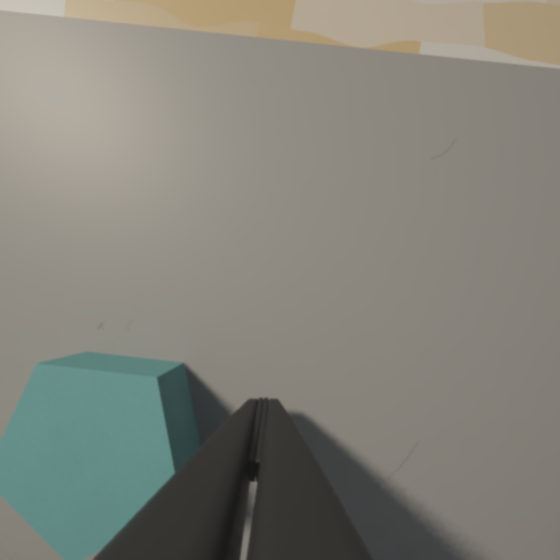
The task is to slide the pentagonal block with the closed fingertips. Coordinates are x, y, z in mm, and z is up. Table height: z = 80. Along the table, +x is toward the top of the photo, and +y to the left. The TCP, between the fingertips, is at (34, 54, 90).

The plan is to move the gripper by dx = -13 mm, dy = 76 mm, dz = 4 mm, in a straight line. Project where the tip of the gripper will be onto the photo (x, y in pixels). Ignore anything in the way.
(7, 449)

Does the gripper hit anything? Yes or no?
Yes
